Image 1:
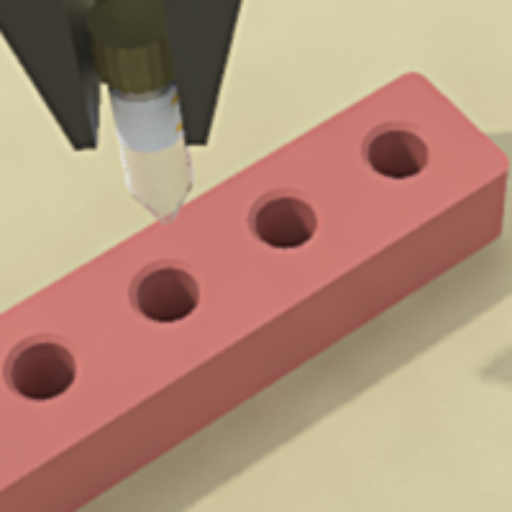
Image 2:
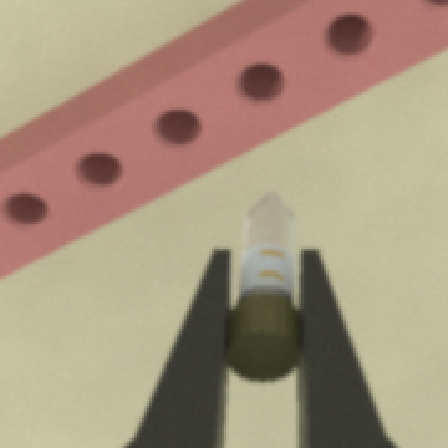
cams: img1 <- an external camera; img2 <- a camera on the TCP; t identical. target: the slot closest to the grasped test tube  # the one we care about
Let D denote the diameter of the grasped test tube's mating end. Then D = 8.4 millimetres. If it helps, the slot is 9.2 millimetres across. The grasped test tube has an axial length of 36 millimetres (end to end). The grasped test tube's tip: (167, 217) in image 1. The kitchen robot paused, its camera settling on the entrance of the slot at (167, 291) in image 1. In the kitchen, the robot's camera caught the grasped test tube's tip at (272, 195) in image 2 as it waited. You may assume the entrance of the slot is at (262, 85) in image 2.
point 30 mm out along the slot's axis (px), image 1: (147, 163)

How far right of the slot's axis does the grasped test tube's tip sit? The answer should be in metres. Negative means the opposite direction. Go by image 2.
0.0024

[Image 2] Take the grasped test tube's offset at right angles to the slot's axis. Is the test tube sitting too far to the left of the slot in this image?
No
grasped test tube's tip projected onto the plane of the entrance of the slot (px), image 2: (273, 109)

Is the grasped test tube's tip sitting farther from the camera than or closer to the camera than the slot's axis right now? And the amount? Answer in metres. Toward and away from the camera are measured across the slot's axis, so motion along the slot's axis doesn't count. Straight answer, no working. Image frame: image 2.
0.0059 m farther

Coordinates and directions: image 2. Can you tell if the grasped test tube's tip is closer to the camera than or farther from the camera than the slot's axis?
farther
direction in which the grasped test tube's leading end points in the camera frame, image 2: [-0.03, -0.49, 0.87]
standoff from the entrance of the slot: 0.0263 m

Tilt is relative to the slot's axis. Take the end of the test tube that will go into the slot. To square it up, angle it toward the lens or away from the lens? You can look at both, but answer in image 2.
Toward the lens

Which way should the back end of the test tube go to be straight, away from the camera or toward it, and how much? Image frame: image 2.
Away from the camera, 3.4 degrees.
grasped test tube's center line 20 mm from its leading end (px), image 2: (267, 274)

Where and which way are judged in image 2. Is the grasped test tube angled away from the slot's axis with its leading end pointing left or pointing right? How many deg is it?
1.4° right
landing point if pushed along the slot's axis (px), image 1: (183, 326)

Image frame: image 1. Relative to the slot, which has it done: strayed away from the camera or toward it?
toward
